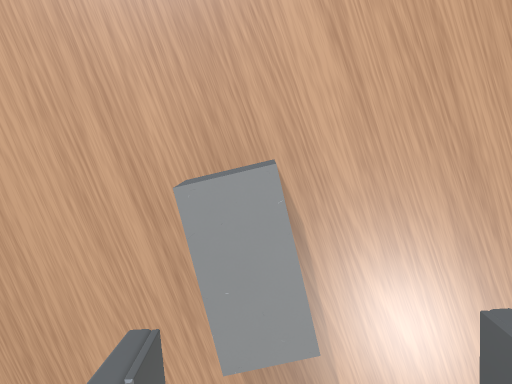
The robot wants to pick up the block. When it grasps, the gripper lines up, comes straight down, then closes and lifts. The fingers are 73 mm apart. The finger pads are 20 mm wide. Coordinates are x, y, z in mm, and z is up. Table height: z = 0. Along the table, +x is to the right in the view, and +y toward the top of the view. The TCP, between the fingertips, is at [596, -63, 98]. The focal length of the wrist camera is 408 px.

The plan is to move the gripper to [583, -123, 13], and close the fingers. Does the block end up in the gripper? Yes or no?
No

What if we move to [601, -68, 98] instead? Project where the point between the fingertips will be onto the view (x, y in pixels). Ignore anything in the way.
[343, 380]

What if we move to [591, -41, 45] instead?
[285, 220]

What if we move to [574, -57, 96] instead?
[227, 332]
